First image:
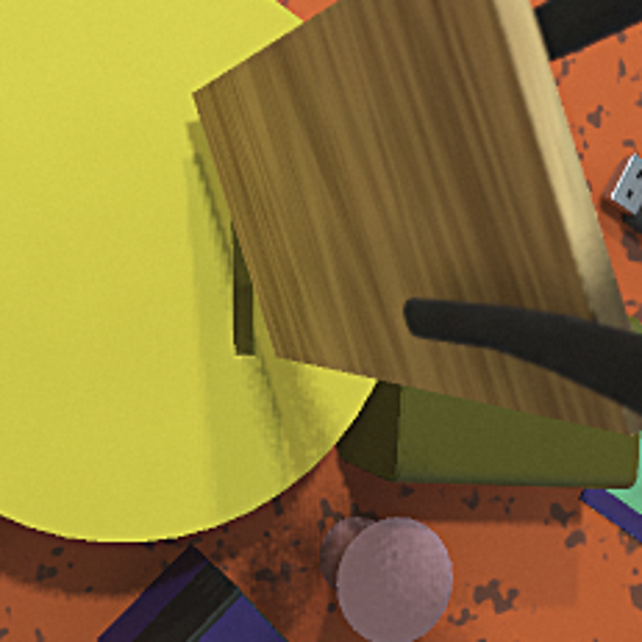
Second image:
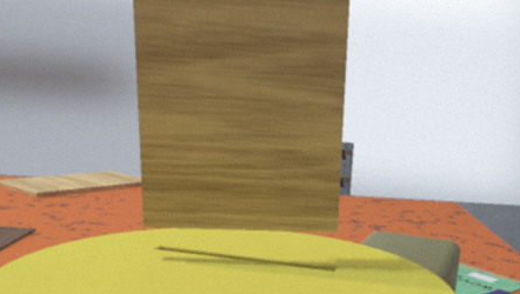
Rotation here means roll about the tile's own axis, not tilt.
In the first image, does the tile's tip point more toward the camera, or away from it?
away

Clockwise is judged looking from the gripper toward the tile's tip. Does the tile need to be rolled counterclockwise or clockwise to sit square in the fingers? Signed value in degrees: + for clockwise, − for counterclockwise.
18
